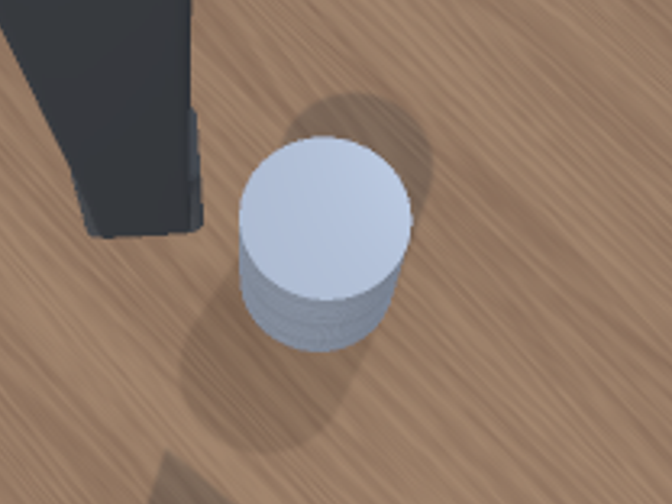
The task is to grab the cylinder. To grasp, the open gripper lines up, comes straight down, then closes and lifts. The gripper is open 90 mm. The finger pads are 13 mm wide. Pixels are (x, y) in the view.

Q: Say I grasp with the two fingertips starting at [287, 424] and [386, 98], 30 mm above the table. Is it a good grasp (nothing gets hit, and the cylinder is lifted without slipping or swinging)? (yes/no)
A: yes
